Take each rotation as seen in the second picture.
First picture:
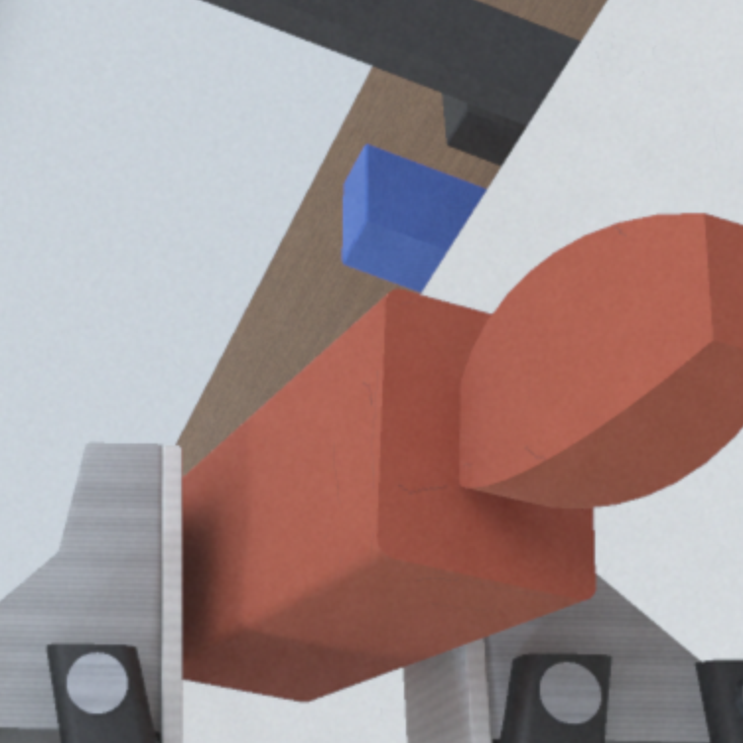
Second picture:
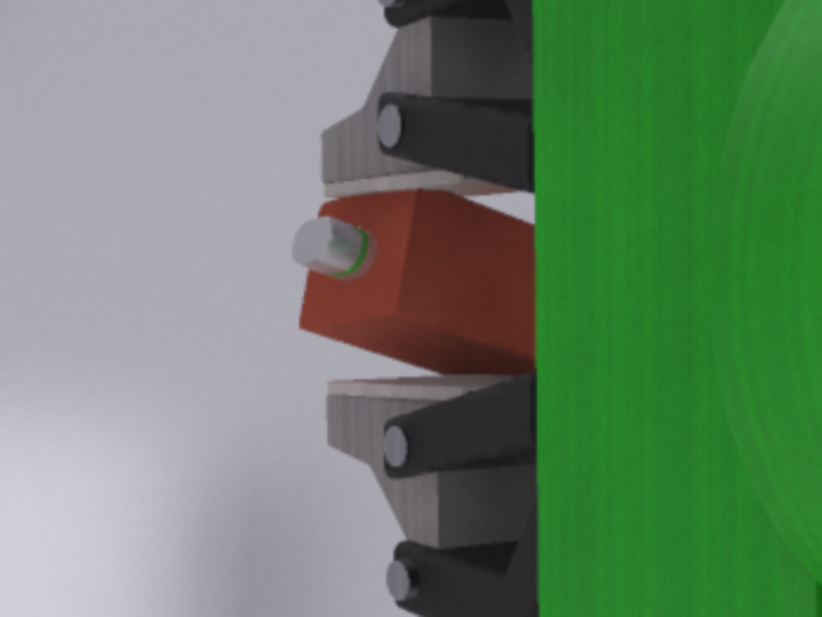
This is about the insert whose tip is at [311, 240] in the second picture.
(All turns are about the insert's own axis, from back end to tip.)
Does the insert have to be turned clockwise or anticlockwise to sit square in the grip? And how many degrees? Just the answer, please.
clockwise, 6°
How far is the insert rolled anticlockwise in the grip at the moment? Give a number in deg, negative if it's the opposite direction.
6
